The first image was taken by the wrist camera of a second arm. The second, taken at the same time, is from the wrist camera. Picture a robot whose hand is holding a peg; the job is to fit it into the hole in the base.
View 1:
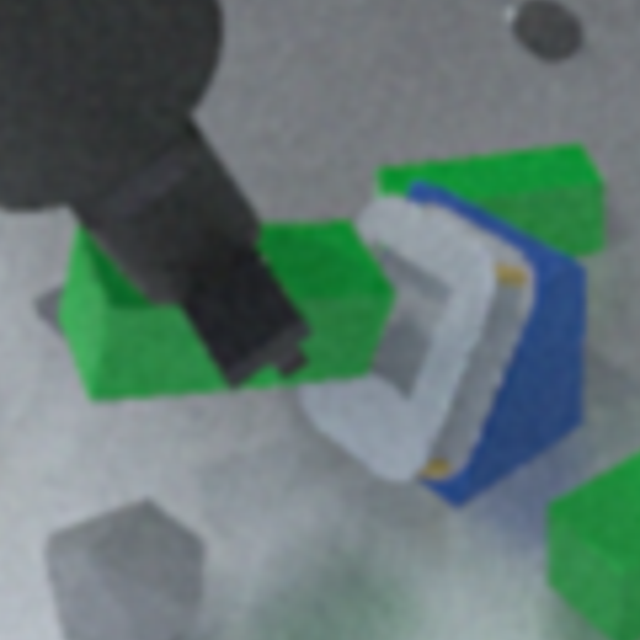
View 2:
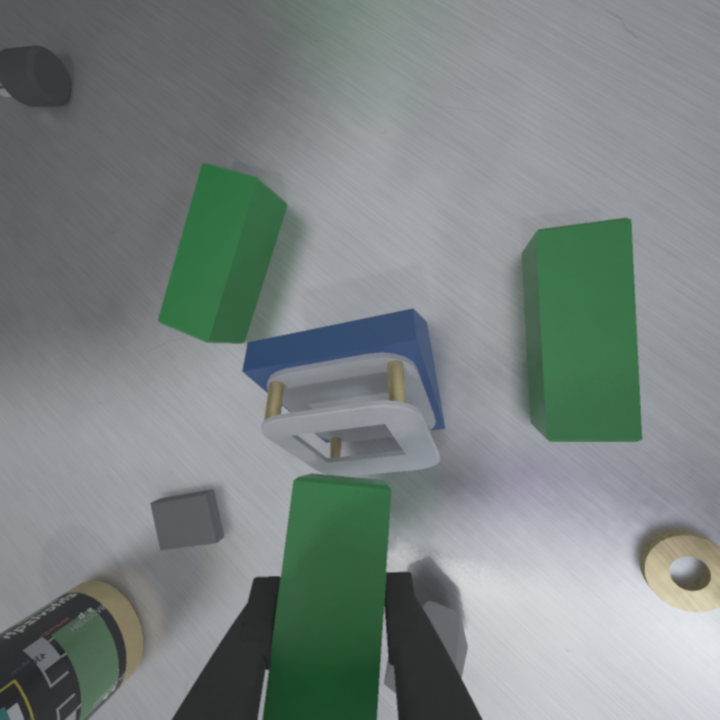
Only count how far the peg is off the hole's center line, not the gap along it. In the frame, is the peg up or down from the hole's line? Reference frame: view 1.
It's up from the line in the frame.

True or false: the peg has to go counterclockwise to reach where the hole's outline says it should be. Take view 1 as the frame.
True.

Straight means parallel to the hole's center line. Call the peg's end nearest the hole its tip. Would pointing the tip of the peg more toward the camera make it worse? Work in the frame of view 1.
Yes

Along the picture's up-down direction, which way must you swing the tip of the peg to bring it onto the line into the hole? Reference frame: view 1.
Downward

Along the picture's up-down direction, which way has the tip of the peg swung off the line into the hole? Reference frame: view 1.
Upward

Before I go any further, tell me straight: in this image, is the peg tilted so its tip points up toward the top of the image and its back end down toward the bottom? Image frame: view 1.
Yes
